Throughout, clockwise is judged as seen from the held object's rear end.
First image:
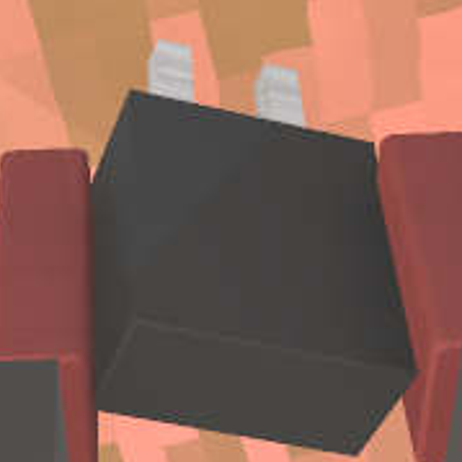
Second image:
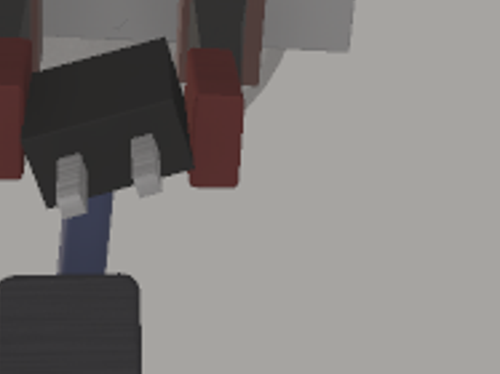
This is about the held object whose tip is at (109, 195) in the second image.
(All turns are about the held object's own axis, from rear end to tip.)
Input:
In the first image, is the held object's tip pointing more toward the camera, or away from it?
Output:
Away
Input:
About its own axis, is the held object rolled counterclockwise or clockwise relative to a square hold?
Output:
Clockwise
